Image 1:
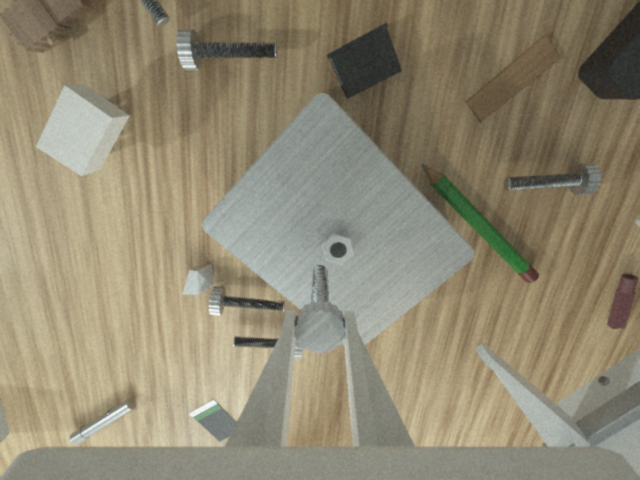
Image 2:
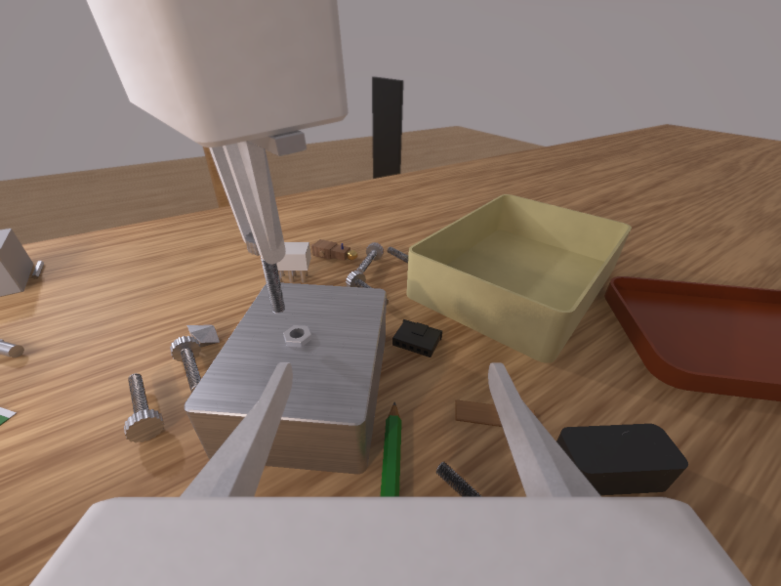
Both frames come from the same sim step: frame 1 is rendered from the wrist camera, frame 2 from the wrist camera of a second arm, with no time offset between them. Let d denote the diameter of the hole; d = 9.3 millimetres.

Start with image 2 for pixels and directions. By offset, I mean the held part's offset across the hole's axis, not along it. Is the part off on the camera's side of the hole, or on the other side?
the other side
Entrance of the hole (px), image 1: (338, 250)
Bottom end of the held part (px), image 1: (320, 271)
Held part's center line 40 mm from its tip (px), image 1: (320, 317)
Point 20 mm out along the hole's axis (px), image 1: (340, 266)
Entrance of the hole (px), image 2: (297, 333)
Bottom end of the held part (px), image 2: (278, 309)
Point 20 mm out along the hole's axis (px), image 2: (292, 307)
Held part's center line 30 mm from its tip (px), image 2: (270, 267)
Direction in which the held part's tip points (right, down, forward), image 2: [-0.02, 0.82, 0.57]
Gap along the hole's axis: 14.9 mm
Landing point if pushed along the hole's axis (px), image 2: (282, 328)
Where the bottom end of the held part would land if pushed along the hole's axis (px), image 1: (320, 258)

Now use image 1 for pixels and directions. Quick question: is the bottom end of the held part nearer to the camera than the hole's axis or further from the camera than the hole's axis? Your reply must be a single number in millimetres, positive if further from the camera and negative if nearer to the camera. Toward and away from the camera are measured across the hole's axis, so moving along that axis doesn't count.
4.4

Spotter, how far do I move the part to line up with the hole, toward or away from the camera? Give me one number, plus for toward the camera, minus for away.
+4.4 mm
